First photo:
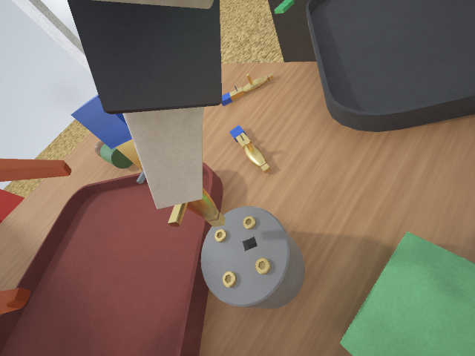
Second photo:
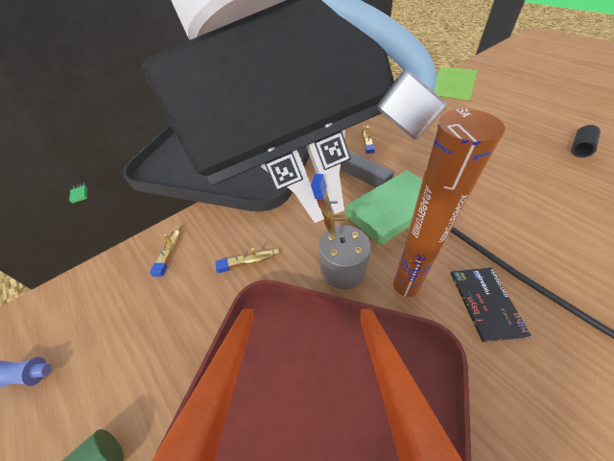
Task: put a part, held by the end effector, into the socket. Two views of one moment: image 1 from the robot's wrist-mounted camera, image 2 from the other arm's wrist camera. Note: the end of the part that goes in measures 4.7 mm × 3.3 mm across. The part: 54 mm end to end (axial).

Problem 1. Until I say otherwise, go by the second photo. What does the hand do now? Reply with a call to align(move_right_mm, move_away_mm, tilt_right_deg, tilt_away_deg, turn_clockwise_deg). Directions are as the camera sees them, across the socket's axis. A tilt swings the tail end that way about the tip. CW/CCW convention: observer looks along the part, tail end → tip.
align(6.5, 6.7, 10, 2, -17)
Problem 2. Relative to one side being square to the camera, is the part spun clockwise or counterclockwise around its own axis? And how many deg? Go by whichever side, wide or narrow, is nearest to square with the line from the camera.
Hard to tell from this view: somewhere between 44° clockwise and 4° counterclockwise. A closer look or another angle would help.
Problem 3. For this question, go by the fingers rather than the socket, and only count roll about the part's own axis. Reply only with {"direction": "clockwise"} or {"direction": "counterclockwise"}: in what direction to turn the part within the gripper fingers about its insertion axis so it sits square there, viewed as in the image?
{"direction": "counterclockwise"}
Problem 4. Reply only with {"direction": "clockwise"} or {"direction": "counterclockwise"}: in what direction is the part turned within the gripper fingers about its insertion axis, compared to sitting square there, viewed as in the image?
{"direction": "clockwise"}
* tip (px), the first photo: (219, 222)
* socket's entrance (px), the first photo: (249, 243)
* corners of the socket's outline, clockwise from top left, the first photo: (242, 241), (254, 236), (257, 245), (245, 251)
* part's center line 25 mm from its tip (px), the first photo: (177, 182)
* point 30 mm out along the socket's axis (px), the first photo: (210, 215)
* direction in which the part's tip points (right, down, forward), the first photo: [0.47, 0.63, 0.62]
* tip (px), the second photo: (333, 236)
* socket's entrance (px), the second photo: (342, 239)
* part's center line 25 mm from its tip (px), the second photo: (326, 213)
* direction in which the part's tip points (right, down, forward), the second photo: [0.25, 0.61, 0.76]
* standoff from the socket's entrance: 12 mm
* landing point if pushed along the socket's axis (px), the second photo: (333, 246)
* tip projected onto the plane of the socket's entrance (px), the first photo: (233, 232)
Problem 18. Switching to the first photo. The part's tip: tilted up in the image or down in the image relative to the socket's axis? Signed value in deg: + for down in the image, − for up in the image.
10
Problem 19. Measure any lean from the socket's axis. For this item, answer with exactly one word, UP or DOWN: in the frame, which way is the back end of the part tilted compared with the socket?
UP
